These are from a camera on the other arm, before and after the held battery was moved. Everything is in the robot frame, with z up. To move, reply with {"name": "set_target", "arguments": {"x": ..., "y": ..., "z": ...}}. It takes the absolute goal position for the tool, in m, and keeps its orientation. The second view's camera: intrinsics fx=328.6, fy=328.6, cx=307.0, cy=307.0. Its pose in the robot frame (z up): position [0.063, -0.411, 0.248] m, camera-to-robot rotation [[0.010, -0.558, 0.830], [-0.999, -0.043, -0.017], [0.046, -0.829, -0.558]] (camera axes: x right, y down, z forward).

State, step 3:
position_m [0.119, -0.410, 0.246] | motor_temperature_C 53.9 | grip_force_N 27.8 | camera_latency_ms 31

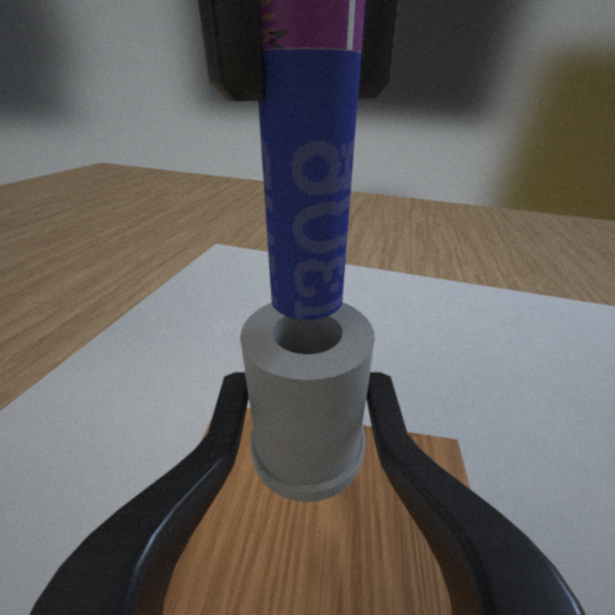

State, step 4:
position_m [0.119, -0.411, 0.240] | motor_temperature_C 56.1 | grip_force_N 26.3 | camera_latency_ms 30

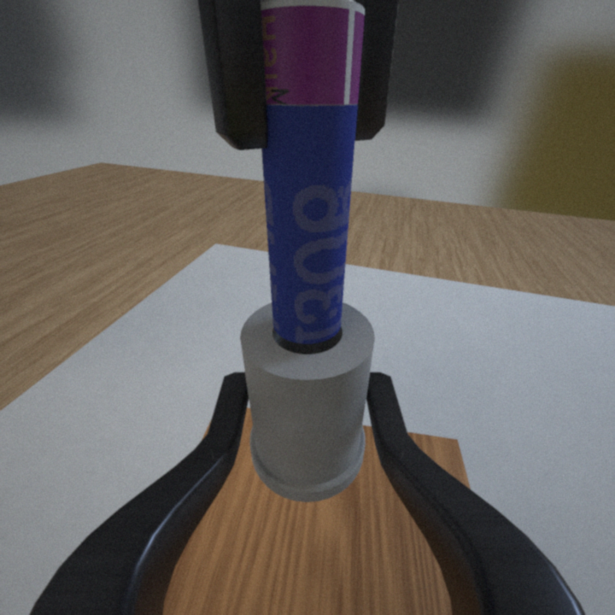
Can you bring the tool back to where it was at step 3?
{"name": "set_target", "arguments": {"x": 0.119, "y": -0.410, "z": 0.246}}
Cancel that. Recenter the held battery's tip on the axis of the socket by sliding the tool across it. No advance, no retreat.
{"name": "set_target", "arguments": {"x": 0.119, "y": -0.411, "z": 0.240}}
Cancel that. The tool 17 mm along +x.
{"name": "set_target", "arguments": {"x": 0.136, "y": -0.411, "z": 0.240}}
